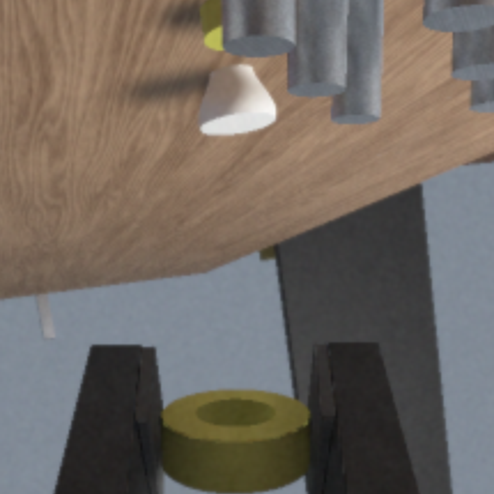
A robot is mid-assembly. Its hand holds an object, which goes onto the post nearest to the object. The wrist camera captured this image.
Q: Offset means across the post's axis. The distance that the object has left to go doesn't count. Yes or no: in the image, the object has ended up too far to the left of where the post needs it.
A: Yes
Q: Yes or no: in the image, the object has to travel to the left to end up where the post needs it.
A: No
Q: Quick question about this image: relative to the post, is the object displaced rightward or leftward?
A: It's displaced leftward.
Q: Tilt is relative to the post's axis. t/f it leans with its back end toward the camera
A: false
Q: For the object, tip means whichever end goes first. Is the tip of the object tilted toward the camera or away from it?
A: toward
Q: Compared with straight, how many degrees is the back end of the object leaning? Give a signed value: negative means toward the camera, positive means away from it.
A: +9°
